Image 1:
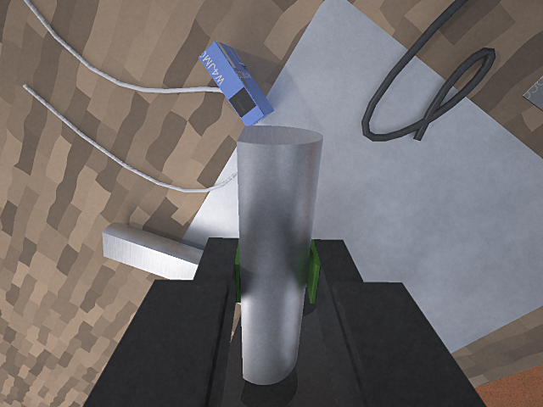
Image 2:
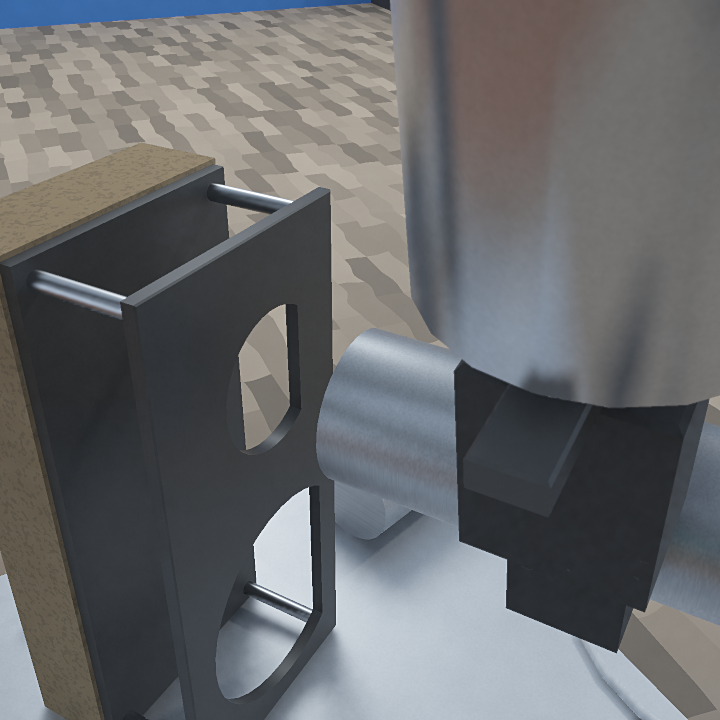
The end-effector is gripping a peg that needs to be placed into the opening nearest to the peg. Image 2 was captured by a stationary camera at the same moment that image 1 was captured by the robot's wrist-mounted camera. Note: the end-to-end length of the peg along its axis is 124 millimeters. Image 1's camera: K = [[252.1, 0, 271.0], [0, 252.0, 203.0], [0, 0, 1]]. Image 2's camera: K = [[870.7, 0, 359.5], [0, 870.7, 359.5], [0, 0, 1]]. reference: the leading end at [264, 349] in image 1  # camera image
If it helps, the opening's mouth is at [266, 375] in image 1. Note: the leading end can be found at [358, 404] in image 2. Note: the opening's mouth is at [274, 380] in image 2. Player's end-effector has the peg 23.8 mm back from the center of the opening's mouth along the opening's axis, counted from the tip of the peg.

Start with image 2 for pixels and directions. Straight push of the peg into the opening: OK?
No. Roll the peg 12° clockwise, as seen from its back end. Shift the peg 0.001 m down in the image and 0.002 m towards the camera. Then push it straight in.
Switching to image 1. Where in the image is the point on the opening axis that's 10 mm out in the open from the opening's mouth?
[266, 365]
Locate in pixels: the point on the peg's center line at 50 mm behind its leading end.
[266, 284]
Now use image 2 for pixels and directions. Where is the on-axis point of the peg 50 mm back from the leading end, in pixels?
[553, 468]
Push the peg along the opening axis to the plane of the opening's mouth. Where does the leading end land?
[278, 377]
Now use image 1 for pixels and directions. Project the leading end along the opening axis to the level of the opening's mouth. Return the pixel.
[263, 373]
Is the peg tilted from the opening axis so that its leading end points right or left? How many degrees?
0°
